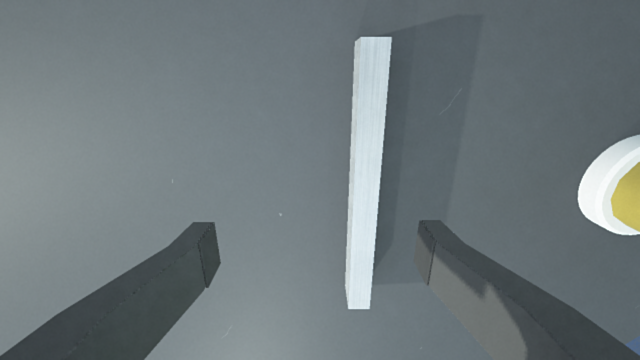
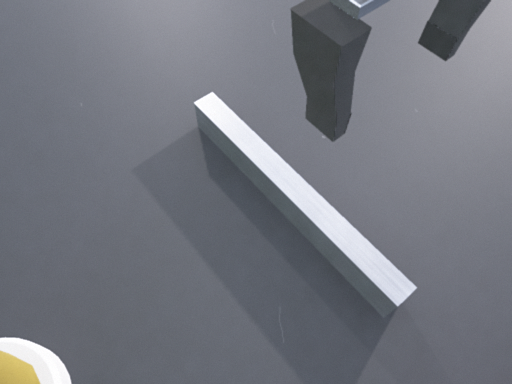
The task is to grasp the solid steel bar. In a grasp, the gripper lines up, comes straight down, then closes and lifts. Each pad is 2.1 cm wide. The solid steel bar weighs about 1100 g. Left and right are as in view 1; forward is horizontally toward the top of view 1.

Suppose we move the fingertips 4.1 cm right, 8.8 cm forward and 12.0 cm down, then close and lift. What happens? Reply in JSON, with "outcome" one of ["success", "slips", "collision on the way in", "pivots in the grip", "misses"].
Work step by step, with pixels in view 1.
Open fingertips: [311, 47] and [431, 47]
Their height above the table: 0.9 cm
Way in: clear.
The fingers overlap it by 2.3 cm from their tips.
Width at the pads: 1.9 cm
Once gripped, the pads press on it head-on.
Weight: about 1100 g
Center of mass: [363, 190], 11.0 cm horizontally from the middle of where it's gripped
That's more twist than the pads can resist.
Answer: {"outcome": "pivots in the grip"}
